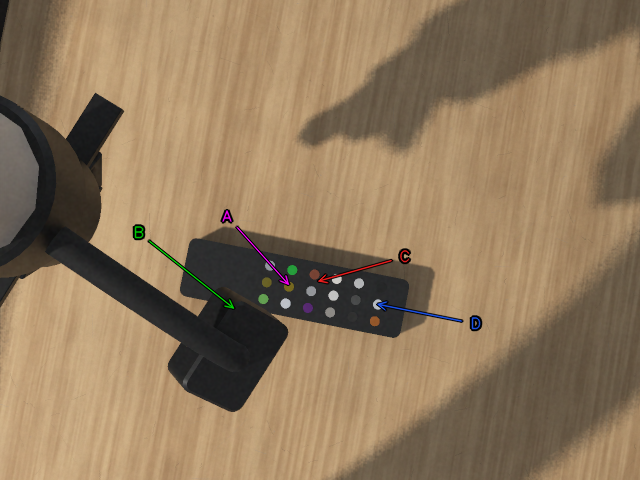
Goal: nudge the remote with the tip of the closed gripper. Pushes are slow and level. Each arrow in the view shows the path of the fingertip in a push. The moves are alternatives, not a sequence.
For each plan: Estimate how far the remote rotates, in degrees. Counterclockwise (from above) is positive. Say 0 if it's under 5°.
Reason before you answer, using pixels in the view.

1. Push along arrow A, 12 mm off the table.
Center of mass: (294, 287)
Path: (237, 227) to (288, 284)
Looking along the push, its line passes 2 mm right of the center of mass.
The fingertip meets that side 53° from head-on, so it slides along it, and the force ends up right of the center of mass.
That turns it counterclockwise.
Answer: 17

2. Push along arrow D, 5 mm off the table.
Center of mass: (294, 287)
Path: (461, 321) to (378, 304)
The line of the push goes through the center of mass.
That leaves almost no lever to turn it.
Answer: 0
